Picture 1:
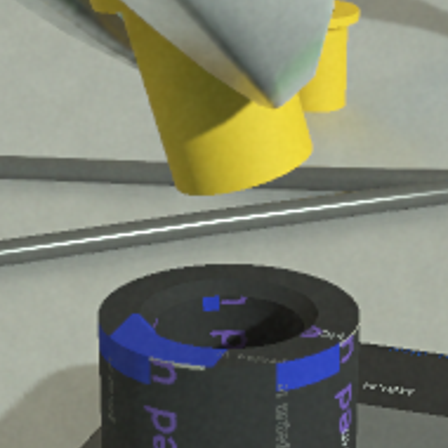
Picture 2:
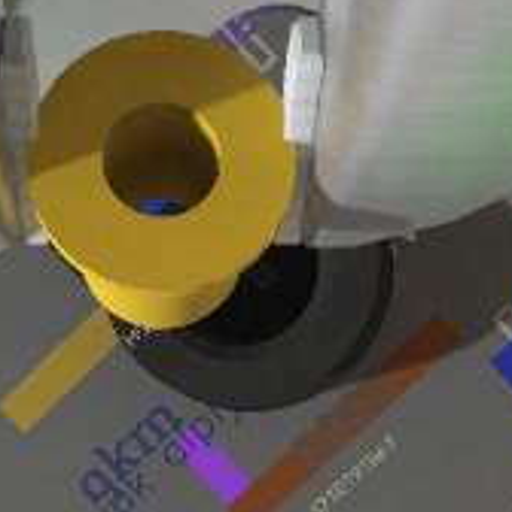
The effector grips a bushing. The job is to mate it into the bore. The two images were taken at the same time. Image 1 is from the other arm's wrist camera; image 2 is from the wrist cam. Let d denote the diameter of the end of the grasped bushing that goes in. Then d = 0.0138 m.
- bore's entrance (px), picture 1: [228, 312]
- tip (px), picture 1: [243, 165]
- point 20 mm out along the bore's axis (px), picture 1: [228, 125]
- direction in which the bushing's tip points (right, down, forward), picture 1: [0.29, 0.89, 0.36]
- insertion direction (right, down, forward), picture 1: [0.01, 0.92, 0.39]
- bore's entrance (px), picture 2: [237, 265]
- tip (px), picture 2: [161, 248]
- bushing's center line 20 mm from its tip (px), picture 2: [161, 165]
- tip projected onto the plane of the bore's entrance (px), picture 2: [185, 257]
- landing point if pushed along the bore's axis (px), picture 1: [243, 331]

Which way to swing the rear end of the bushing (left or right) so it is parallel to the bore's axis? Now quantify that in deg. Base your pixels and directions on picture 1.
right, 16°

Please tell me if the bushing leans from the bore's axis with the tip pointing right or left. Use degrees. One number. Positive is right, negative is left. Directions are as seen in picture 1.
16

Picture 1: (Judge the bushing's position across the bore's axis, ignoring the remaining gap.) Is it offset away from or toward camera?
Toward

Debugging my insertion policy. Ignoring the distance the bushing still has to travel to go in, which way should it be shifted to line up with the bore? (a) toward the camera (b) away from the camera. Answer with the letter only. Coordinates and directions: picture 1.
b

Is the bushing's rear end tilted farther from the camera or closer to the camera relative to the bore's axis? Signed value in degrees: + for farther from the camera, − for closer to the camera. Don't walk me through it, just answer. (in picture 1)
0

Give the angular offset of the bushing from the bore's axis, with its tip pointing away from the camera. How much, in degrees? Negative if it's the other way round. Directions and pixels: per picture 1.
0

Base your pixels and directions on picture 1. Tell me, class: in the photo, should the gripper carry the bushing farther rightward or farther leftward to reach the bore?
It should carry it farther leftward.

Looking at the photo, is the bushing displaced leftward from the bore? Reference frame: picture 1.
No

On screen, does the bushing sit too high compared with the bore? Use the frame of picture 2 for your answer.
Yes

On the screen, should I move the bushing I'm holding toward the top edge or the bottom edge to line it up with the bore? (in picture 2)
bottom
